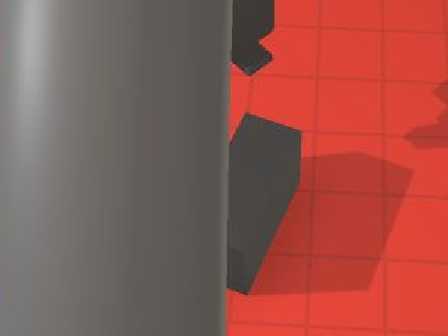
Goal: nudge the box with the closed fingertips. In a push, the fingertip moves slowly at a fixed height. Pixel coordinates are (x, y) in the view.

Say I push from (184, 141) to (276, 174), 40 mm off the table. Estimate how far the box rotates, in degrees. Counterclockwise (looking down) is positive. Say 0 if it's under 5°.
-53
